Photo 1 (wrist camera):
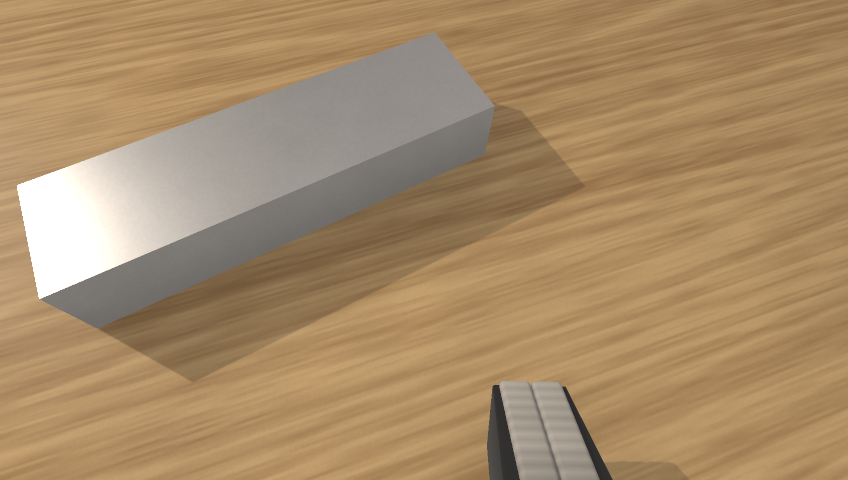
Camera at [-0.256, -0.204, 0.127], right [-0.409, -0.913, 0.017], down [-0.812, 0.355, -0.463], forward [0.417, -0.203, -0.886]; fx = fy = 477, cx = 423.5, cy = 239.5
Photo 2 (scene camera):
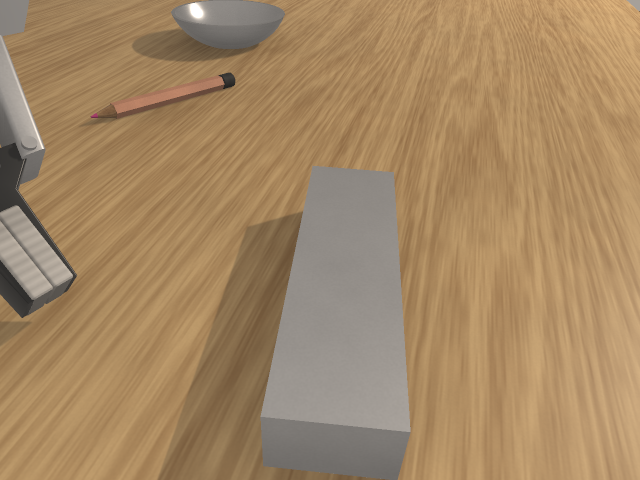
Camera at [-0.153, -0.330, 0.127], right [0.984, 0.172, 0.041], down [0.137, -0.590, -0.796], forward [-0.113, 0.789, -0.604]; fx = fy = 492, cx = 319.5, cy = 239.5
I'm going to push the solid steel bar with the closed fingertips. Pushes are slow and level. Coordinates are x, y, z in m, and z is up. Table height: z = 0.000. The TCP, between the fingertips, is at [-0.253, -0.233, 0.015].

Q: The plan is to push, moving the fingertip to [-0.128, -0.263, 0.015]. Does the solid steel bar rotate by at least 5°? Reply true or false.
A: true

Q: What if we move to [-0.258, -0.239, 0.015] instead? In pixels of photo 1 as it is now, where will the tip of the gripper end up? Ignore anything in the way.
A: [563, 427]
